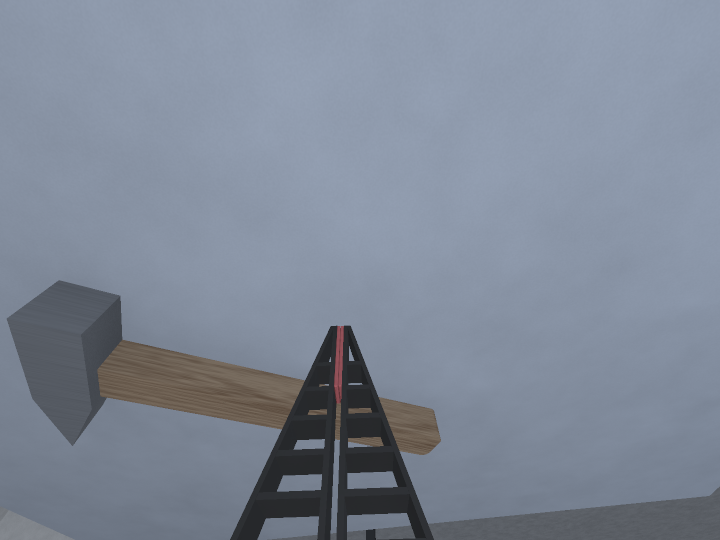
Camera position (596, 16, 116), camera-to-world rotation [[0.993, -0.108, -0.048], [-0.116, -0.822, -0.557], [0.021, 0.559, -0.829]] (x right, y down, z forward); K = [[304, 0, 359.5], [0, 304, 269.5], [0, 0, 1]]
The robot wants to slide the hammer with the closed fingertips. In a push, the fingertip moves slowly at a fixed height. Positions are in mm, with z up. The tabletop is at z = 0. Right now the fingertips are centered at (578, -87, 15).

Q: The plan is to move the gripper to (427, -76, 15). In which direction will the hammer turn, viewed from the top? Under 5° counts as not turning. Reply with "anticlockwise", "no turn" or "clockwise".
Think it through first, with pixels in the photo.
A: The push goes from (341, 334) to (20, 348).
In the photo, it goes mostly left.
The center of mass is at (106, 368). Projected to the push's height, it's at (102, 373).
The push's line passes above the center of mass.
Pushing left, above the center of mass, turns it counterclockwise.
Answer: anticlockwise

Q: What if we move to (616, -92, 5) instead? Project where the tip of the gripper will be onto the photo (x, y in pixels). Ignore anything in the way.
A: (420, 318)
